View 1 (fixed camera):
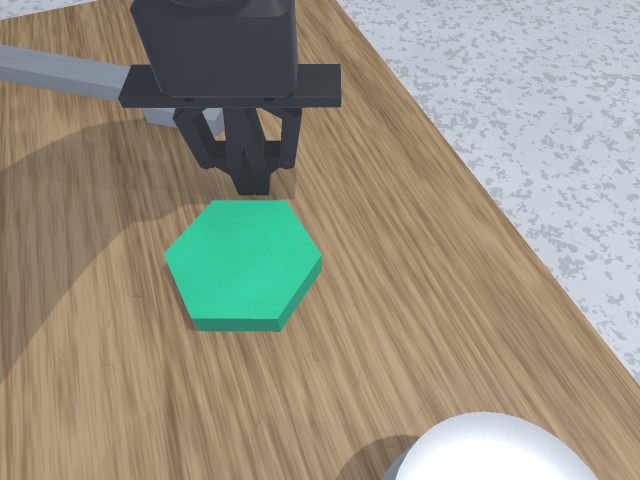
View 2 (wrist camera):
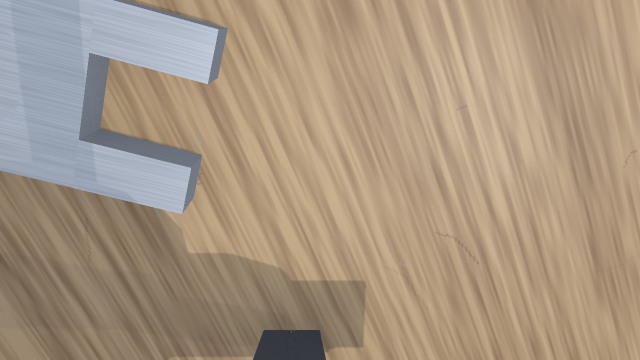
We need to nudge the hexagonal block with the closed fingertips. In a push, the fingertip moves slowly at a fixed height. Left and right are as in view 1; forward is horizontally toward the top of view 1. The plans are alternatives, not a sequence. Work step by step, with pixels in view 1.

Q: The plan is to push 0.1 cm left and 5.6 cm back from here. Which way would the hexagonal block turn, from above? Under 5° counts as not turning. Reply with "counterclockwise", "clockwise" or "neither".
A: Center of mass: (244, 262)
Path: (254, 187) to (244, 272)
The line of the push goes through the center of mass.
That leaves almost no lever to turn it.
Answer: neither

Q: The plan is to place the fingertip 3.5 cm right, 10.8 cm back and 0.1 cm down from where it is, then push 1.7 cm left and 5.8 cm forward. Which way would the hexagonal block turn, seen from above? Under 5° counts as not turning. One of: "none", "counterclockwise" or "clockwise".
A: Center of mass: (244, 262)
Path: (313, 375) to (280, 262)
Looking along the push, its line passes 1.8 cm right of the center of mass.
Pushing on the right turns it counterclockwise.
Answer: counterclockwise

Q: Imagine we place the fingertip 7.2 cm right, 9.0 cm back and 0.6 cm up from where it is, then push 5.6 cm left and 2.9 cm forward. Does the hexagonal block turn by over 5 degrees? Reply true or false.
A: Center of mass: (244, 262)
Path: (396, 331) to (276, 275)
Looking along the push, its line passes 0.1 cm left of the center of mass.
That leaves almost no lever to turn it.
Answer: false

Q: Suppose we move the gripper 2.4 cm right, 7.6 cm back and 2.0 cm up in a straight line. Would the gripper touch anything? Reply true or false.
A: Path of the gripper's tip: (254, 187) to (289, 290)
Height above the table: 0.6 cm to 2.5 cm
After 1.3 cm, a finger hits the hexagonal block at (255, 208).
Answer: true

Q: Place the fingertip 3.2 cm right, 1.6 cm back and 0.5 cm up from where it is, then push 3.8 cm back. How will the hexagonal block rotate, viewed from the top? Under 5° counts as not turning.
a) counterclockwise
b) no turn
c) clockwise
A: Center of mass: (244, 262)
Path: (309, 203) to (307, 263)
Looking along the push, its line passes 3.2 cm left of the center of mass.
Pushing on the left turns it clockwise.
Answer: c

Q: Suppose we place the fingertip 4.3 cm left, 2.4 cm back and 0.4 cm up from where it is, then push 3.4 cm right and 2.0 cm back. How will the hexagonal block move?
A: Center of mass: (244, 262)
Path: (170, 217) to (228, 248)
Looking along the push, its line passes 0.2 cm left of the center of mass.
That leaves almost no lever to turn it.
Answer: It slides along with almost no turn.

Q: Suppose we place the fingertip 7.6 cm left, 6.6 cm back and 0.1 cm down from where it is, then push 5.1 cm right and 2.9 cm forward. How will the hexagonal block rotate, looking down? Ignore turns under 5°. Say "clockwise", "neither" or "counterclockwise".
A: Center of mass: (244, 262)
Path: (92, 292) to (203, 242)
Looking along the push, its line passes 2.4 cm left of the center of mass.
Pushing on the left turns it clockwise.
Answer: clockwise

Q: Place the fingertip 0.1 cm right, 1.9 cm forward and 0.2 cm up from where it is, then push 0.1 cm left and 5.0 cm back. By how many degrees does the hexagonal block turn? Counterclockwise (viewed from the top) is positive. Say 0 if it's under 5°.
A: Center of mass: (244, 262)
Path: (258, 160) to (249, 228)
The line of the push goes through the center of mass.
That leaves almost no lever to turn it.
Answer: 0
